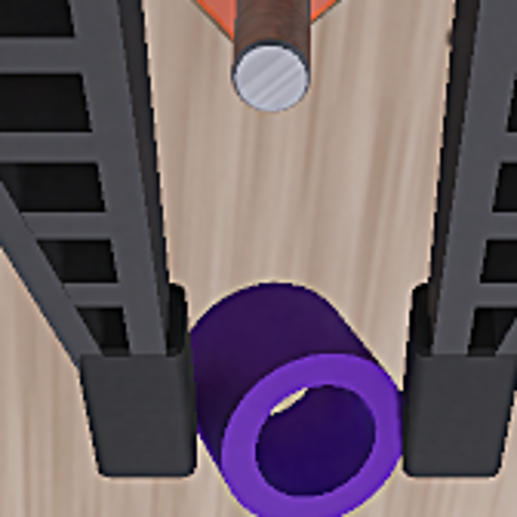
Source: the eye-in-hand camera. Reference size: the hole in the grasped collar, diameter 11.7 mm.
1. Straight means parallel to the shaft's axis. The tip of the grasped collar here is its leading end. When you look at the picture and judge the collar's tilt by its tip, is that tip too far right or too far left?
The tip is too far left.
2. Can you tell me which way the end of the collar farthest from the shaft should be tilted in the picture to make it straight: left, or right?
Left
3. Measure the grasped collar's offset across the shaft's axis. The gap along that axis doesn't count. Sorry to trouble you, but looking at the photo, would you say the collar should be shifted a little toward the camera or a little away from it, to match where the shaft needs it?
toward
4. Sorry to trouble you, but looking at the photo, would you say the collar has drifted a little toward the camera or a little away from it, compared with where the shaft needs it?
away
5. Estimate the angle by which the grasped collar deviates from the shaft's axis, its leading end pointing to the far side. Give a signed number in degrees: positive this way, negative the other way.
10
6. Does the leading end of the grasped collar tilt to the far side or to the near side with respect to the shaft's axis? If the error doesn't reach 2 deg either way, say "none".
Far side
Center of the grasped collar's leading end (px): [263, 364]
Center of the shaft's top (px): [271, 78]
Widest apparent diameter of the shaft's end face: 70 px
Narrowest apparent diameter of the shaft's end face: 64 px
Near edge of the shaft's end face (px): [271, 46]
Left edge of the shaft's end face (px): [235, 77]
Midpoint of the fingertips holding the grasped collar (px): [298, 445]
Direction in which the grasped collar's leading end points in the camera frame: [-0.32, -0.50, 0.80]
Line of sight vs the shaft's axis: 28 deg
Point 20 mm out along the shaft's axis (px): [268, 167]
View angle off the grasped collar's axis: 33 deg
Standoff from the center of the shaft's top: 45.1 mm
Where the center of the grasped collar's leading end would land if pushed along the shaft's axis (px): [269, 135]
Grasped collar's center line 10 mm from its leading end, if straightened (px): [261, 429]
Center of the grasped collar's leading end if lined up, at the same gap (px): [265, 302]
